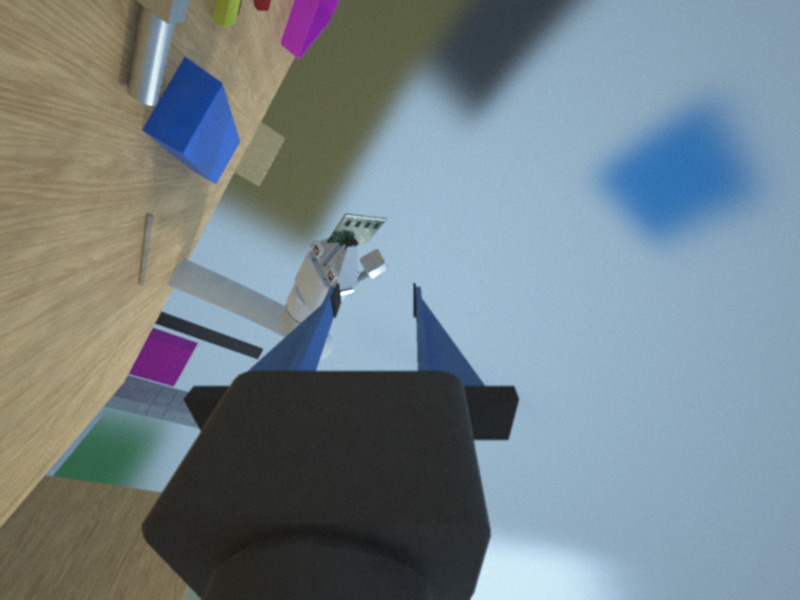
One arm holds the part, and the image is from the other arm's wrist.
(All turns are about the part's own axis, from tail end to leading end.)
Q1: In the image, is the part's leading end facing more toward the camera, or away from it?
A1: Toward

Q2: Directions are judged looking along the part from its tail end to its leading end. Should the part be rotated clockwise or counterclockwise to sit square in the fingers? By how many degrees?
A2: Clockwise, 7°

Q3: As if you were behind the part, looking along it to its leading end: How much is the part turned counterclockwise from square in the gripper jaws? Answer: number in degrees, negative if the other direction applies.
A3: 7

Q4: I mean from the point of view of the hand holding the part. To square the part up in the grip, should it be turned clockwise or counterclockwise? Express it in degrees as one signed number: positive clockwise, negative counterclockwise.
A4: 7
